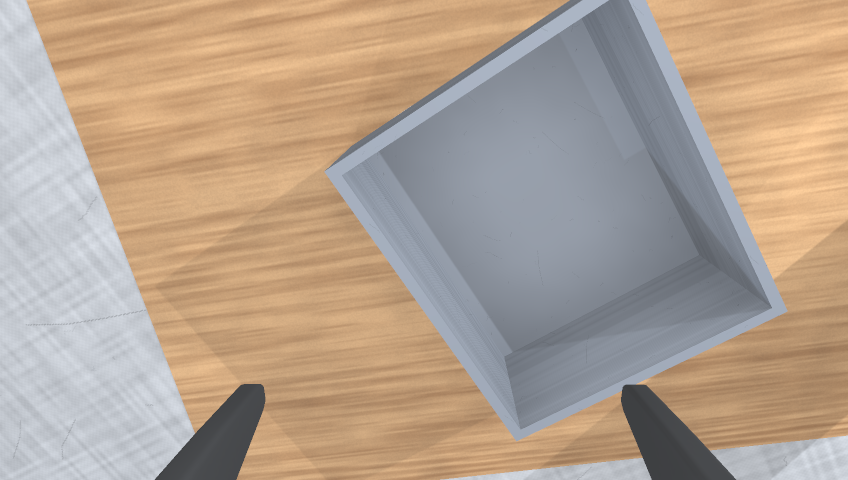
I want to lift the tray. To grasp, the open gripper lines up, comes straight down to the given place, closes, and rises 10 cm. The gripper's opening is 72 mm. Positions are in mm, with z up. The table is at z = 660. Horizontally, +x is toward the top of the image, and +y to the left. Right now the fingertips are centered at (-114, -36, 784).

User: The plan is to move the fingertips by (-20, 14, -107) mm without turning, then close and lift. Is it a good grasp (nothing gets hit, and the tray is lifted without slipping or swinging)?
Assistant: Yes.
